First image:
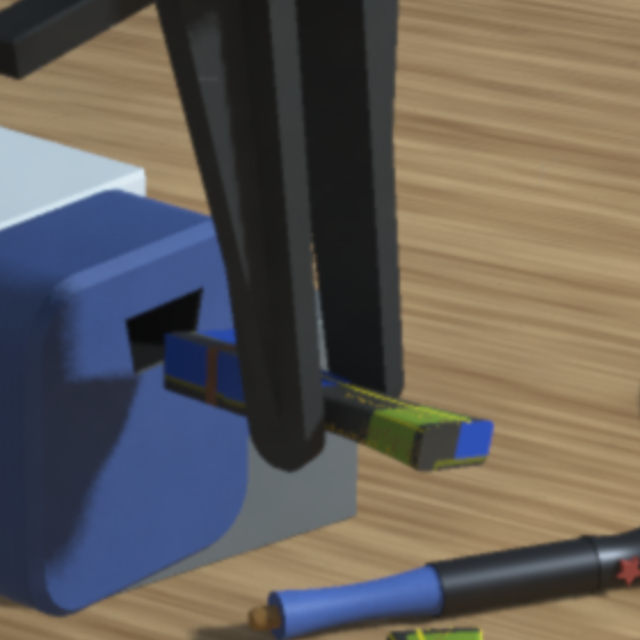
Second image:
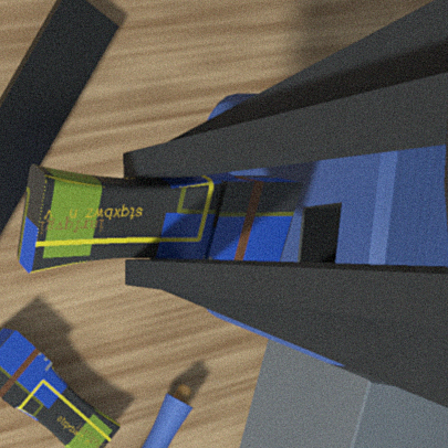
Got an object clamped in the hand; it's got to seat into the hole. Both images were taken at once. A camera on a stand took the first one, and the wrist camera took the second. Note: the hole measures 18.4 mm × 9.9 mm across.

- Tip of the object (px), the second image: (276, 216)
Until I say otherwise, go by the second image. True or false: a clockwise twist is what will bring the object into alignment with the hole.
False
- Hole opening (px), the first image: (164, 333)
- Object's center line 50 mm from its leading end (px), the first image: (445, 442)
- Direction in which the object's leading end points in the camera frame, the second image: [0.93, -0.02, 0.38]
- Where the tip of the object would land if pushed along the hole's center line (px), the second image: (323, 216)
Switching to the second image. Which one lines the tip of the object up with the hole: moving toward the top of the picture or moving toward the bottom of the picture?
Down
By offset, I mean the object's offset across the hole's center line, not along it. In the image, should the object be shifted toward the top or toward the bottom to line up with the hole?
Toward the bottom
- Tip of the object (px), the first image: (194, 358)
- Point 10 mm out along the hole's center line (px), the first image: (211, 348)
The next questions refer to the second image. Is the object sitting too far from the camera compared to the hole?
No
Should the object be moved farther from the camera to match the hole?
Yes
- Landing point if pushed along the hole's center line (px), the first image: (139, 339)
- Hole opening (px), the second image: (317, 246)
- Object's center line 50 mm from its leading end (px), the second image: (41, 219)
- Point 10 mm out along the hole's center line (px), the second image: (277, 247)
